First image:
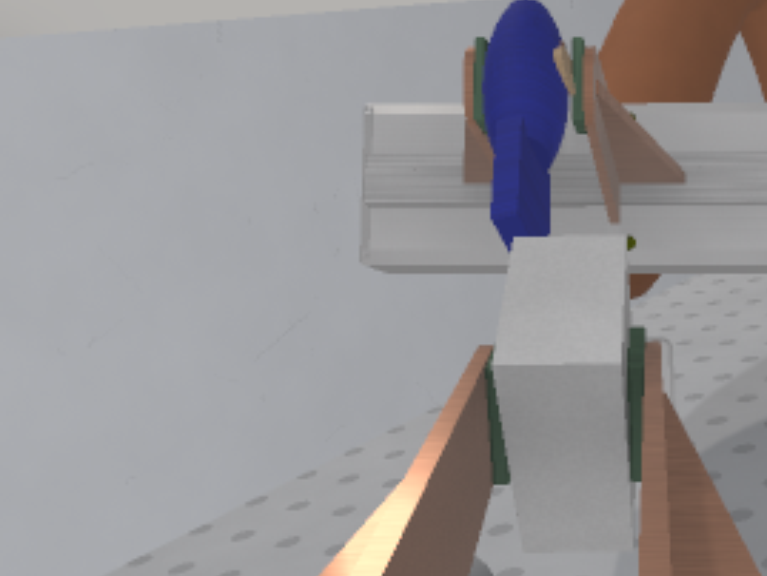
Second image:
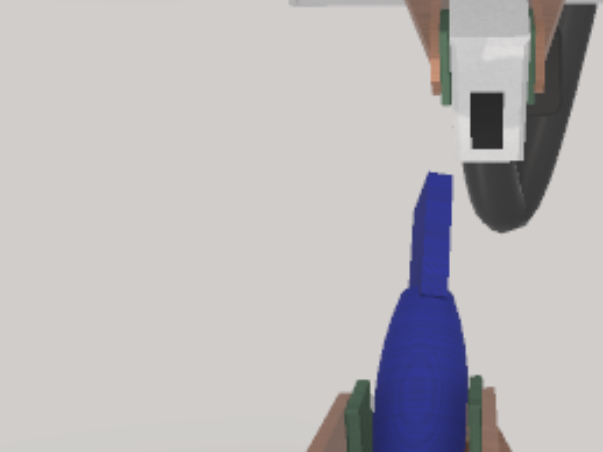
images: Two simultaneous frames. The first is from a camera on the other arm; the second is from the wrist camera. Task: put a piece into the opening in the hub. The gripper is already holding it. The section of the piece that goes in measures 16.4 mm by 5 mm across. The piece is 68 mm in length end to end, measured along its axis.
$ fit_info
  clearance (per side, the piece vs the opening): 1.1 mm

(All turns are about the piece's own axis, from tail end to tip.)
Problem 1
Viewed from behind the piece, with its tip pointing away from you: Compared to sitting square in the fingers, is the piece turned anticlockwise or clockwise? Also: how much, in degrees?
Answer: 15° clockwise
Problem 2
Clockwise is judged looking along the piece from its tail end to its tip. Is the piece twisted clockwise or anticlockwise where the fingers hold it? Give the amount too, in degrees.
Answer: 15° clockwise
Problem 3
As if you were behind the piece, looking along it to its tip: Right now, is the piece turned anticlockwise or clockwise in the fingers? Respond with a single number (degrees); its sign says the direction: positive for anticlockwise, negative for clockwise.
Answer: -15
